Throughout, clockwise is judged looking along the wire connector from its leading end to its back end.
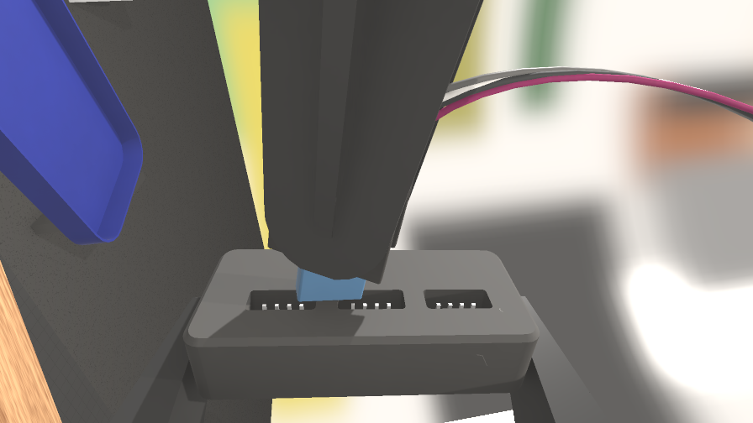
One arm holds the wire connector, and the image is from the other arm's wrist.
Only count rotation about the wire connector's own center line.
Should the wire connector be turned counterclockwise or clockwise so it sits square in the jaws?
counterclockwise
